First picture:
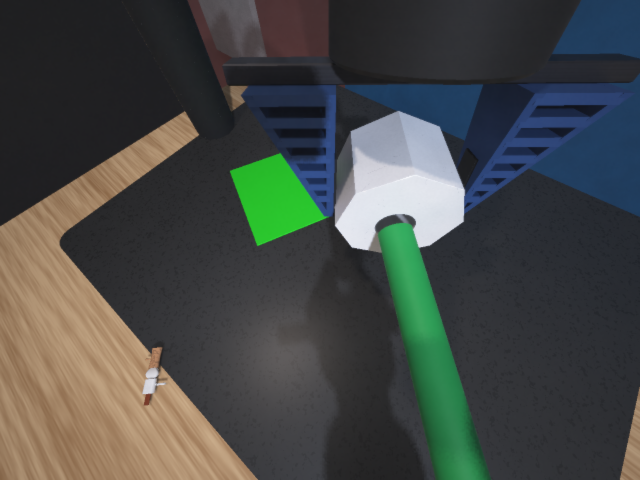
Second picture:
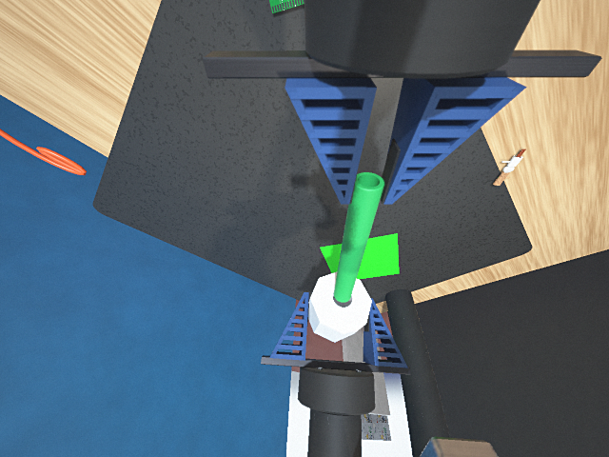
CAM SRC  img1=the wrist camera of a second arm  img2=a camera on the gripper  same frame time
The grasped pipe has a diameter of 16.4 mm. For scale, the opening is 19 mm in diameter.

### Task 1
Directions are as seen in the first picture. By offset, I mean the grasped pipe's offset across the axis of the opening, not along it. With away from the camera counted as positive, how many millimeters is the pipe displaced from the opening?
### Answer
2.5 mm

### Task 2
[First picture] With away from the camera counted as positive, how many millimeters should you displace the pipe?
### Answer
-2.5 mm

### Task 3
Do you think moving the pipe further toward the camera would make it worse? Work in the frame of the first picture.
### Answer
No

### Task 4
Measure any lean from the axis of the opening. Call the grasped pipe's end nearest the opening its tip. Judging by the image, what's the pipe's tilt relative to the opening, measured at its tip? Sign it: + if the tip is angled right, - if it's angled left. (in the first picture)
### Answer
-5°

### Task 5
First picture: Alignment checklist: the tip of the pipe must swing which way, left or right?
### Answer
right

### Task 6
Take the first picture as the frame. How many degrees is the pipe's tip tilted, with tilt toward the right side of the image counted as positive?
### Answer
-5°

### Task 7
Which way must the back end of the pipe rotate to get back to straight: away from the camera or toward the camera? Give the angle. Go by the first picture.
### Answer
Toward the camera, 8°
